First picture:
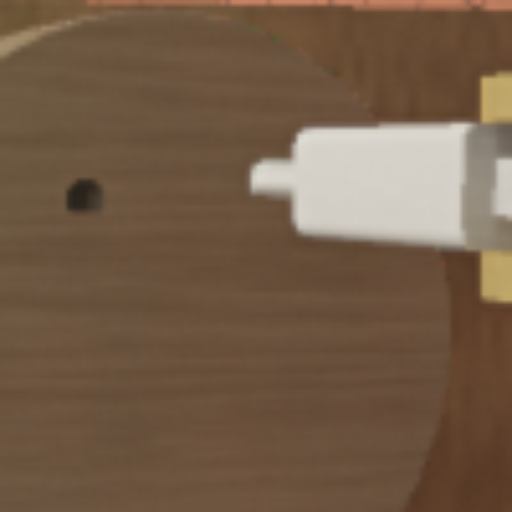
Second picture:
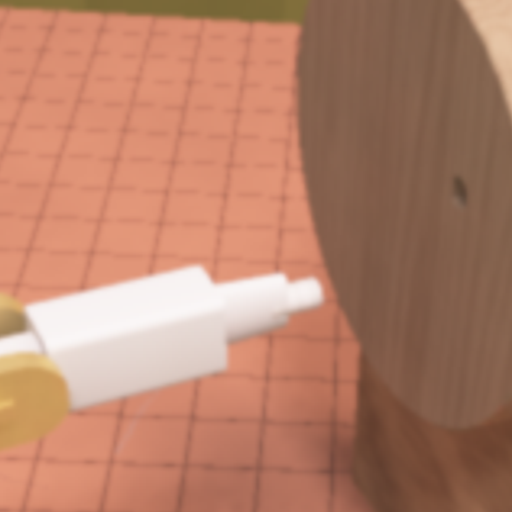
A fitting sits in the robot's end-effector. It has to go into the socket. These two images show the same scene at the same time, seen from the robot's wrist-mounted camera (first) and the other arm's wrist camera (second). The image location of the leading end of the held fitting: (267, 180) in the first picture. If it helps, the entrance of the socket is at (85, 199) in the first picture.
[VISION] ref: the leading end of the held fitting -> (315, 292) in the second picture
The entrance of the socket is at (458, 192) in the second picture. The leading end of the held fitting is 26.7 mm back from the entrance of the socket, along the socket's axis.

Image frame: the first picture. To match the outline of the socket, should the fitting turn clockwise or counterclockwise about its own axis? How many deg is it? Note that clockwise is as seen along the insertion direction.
Unclear from this view: probably between 16 deg clockwise and 17 deg counterclockwise. I'd look again from closer, or from another side.
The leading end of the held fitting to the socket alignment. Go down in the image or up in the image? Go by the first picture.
Down
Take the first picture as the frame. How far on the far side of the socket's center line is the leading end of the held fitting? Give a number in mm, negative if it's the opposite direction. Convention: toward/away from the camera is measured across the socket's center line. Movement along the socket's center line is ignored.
11
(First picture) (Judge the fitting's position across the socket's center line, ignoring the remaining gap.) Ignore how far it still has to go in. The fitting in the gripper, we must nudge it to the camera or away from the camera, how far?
To the camera, 11 mm.
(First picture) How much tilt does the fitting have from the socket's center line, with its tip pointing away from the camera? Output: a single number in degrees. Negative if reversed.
0
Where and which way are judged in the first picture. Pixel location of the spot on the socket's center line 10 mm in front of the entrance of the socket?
(118, 201)
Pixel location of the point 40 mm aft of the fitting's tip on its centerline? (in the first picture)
(496, 186)
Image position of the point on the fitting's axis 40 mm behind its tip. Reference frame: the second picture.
(72, 354)
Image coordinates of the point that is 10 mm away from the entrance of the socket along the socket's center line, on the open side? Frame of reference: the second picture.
(404, 204)
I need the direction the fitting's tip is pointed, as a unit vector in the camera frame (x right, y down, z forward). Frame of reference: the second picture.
[0.88, -0.29, 0.38]
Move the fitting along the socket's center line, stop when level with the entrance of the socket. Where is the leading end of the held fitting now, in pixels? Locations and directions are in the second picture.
(460, 256)
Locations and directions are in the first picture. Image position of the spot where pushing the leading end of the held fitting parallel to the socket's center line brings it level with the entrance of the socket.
(161, 178)
